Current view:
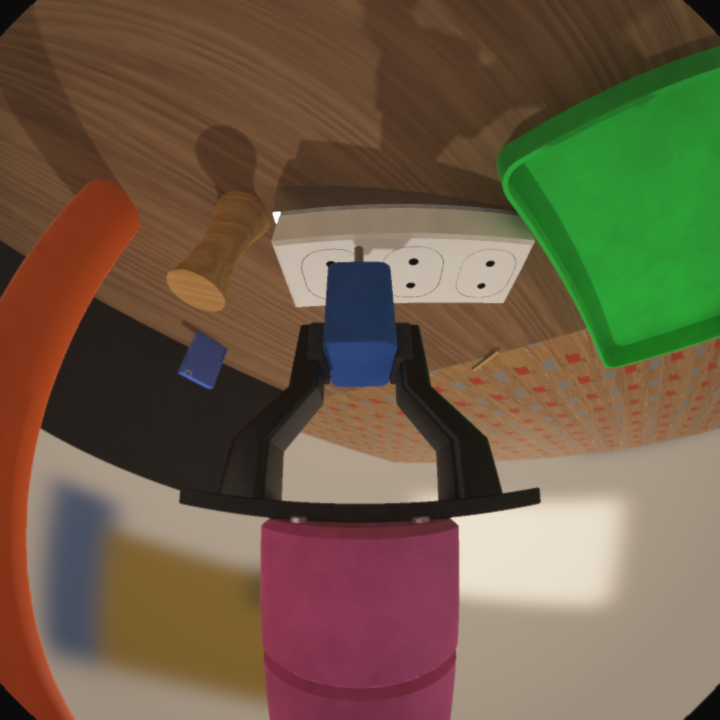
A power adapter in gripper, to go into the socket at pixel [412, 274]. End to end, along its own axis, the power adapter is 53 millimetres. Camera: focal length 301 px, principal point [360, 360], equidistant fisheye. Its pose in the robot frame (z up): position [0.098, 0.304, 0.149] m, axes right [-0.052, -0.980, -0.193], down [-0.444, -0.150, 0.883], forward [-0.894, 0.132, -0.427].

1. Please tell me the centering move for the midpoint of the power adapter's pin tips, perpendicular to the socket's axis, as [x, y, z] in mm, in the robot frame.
[-19.3, -27.2, -5.5]
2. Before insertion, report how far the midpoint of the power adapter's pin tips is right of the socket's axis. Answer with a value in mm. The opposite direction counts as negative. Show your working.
Tip at [358, 263], socket at [412, 274]
Gap along the axis ≈ 9.9 mm
Pushed straight in, it lands at [358, 249]
Its miss has a component of 50.9 px left
Scale that way ≈ 1.95 px/mm
Offset = 50.9 / 1.95 = 26.1 mm
=> -26.1
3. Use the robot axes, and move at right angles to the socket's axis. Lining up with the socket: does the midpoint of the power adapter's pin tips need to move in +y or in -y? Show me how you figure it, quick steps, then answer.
Move right ≈ 26.1 mm, along [0.08, -0.98, -0.20]
Move away from the camera ≈ 21.3 mm, along [-1.00, -0.07, -0.02]
y: 26.1 × -0.98 + 21.3 × -0.07 = -27.1 mm
=> -y
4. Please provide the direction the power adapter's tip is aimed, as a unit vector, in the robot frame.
[0.02, 0.20, -0.98]
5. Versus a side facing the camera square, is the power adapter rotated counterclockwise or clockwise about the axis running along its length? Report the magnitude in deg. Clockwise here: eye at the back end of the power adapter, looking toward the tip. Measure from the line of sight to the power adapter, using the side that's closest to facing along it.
0°
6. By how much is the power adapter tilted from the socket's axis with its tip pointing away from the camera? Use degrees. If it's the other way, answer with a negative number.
-1
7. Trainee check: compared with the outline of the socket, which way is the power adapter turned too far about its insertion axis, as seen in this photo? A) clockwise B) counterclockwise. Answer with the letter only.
A
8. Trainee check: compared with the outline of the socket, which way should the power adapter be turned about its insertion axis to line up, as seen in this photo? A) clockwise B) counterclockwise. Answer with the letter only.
B
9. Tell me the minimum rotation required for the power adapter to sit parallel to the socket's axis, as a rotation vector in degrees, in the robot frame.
[0, 1, 0]
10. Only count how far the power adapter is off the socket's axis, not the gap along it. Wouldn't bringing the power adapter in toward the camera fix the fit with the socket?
No
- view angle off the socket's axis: 48°
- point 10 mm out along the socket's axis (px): [414, 288]
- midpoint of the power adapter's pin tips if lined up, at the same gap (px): [414, 288]
